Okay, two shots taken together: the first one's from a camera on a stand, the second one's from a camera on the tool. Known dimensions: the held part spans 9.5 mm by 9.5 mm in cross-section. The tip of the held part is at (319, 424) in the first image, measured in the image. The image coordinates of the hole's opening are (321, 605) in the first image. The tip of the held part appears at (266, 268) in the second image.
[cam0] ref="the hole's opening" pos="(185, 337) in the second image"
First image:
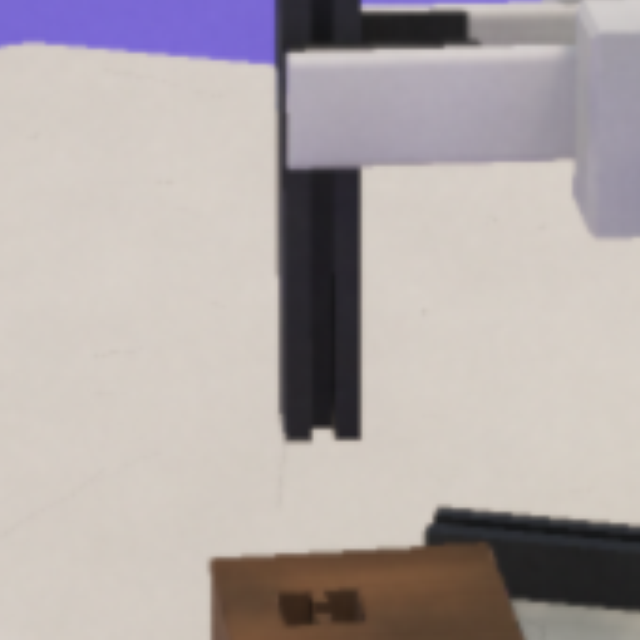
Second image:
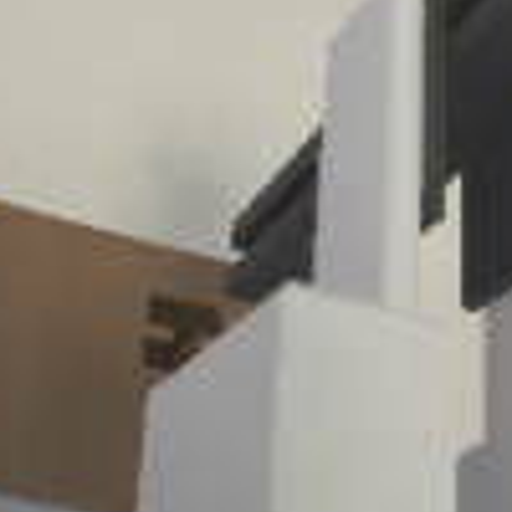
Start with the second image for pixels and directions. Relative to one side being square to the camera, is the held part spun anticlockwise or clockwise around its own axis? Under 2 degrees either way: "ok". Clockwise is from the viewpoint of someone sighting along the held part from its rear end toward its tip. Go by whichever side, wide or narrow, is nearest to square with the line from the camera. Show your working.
Across its tip, its midline runs from (228, 259) to (304, 277)
Square to the camera, that would run from (238, 239) to (295, 297)
So it's rolled about 36° anticlockwise
Final answer: anticlockwise

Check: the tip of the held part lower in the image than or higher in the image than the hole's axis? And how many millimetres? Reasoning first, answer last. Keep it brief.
Tip at (266, 268), hole at (185, 337)
Gap along the axis ≈ 25.2 mm
Pushed straight in, it lands at (185, 337)
Its miss has a component of 0.1 px toward the top of the picture
Scale that way ≈ 6.99 px/mm
Offset = 0.1 / 6.99 = 0.0 mm
Final answer: 0.0 mm

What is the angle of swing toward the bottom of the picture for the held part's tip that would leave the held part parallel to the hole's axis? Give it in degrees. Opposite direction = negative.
0

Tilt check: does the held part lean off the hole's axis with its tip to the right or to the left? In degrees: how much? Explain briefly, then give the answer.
Tip at (266, 268)
50 mm back along its center line: (479, 55)
If it were straight, that would be at (505, 64)
The difference has a component of 26.5 px to the left
At about 9.97 px/mm, that's 26.5 / 9.97 = 2.7 mm
Its rear end leans asin(2.7 / 50) = 3° that way, so its tip points to the right
Final answer: right, 3 degrees
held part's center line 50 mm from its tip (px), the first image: (318, 50)
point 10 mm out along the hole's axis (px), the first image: (320, 534)
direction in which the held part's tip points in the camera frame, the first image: [-0.03, 0.87, 0.49]
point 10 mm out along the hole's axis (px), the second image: (215, 311)
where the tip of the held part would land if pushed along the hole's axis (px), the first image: (321, 605)
